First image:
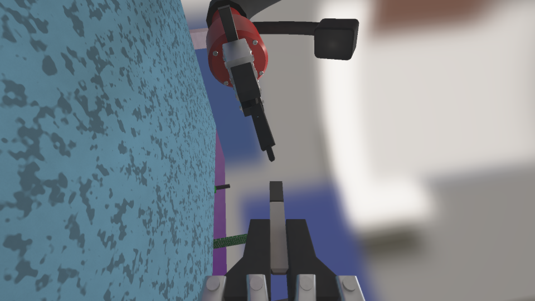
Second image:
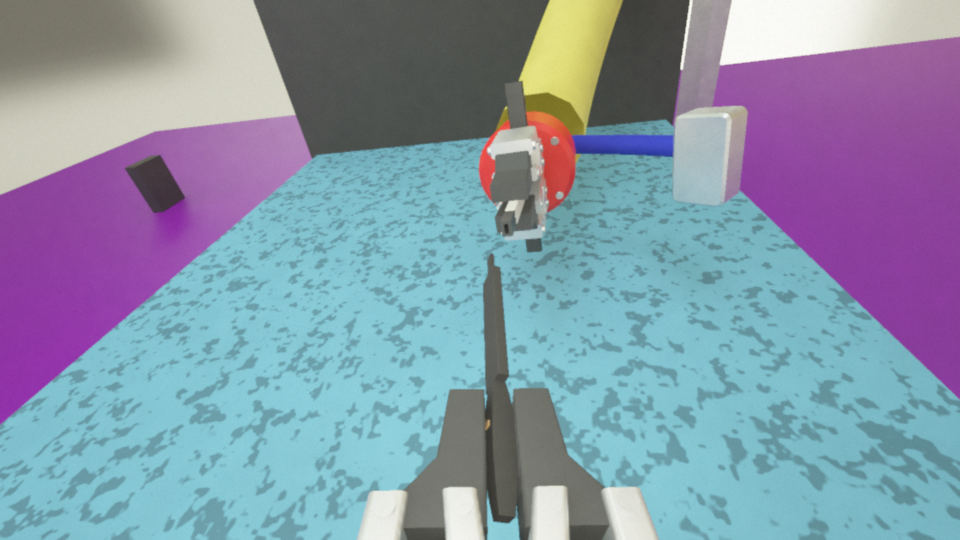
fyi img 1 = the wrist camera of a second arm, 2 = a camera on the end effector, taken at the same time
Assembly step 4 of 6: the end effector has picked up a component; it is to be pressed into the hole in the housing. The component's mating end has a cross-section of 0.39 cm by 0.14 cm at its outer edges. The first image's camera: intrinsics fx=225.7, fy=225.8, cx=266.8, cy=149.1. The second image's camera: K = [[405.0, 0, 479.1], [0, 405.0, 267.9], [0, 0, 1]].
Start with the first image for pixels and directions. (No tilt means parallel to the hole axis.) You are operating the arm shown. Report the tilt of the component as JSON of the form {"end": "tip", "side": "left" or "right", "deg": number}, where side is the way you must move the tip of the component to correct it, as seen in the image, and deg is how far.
{"end": "tip", "side": "left", "deg": 12.6}
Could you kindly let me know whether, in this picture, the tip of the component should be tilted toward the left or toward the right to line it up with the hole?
The tip should be tilted toward the left.
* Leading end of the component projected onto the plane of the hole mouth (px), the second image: (499, 232)
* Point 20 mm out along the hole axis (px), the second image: (499, 248)
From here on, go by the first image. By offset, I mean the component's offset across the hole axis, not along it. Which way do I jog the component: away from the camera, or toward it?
toward
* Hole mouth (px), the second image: (506, 228)
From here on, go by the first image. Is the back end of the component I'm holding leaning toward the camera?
Yes.
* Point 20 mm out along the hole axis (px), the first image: (274, 160)
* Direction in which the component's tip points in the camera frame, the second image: [-0.01, -0.63, 0.78]
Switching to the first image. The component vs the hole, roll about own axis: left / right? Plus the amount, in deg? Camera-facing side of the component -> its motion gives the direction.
Hard to tell from this view: probably between 49.0° left and 21.0° left. I'd look again from closer, or from another side.
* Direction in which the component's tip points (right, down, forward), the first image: [0.23, 0.73, -0.64]
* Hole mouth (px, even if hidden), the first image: (275, 183)
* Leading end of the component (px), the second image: (490, 255)
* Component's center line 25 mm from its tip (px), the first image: (264, 134)
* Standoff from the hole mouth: 23.3 mm
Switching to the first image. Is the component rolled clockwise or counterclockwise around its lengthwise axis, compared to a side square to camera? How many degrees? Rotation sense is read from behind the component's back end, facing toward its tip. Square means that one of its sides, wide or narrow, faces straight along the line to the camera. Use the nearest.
Unclear from this view: somewhere between 55.0° clockwise and 6.0° clockwise. I'd look again from closer, or from another side.
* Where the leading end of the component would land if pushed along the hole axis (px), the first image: (273, 187)
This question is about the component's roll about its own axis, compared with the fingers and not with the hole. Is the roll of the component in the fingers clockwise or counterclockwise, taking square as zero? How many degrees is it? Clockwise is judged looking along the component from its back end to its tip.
Unclear from this view: somewhere between 26.0° clockwise and 3.0° counterclockwise. I'd look again from closer, or from another side.
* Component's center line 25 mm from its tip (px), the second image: (492, 300)
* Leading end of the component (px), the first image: (272, 160)
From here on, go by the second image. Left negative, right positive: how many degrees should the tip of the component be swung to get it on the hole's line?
15.1°
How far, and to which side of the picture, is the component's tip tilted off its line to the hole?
15.1° to the left
